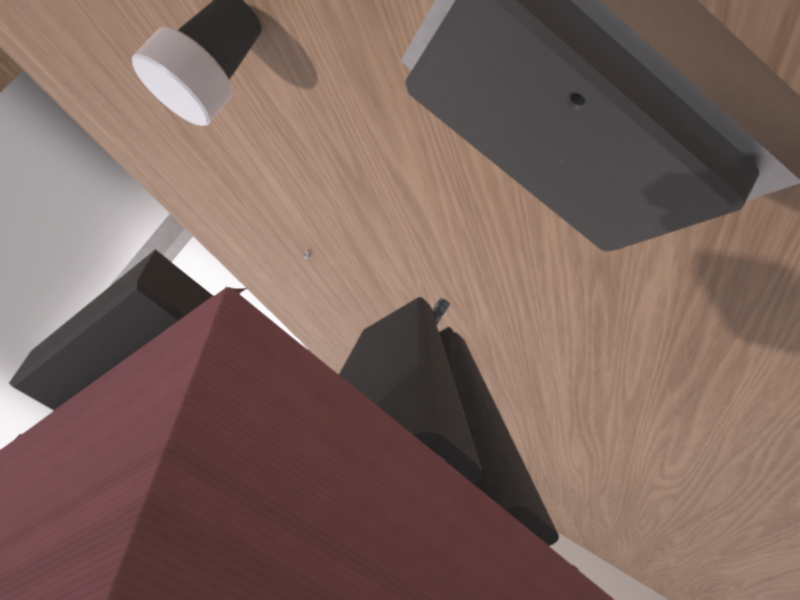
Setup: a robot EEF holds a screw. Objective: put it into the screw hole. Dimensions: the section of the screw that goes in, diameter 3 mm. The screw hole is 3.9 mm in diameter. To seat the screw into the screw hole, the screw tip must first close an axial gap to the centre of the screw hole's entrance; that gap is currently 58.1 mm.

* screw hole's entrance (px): [576, 101]
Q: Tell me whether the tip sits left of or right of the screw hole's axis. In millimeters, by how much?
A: 0.4 mm left
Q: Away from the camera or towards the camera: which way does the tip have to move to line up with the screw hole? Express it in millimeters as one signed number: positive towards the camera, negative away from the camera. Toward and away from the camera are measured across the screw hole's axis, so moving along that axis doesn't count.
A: 0.6
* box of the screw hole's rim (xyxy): [568, 94, 584, 107]
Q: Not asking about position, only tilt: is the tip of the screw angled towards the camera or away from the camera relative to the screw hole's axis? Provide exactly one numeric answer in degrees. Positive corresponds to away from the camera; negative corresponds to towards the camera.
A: 1
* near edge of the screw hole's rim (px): [579, 96]
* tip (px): [445, 301]
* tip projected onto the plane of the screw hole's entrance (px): [573, 101]
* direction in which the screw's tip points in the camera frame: [0.55, -0.79, 0.28]
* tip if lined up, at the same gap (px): [447, 301]
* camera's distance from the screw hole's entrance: 15.2 cm
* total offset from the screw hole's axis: 0.7 mm
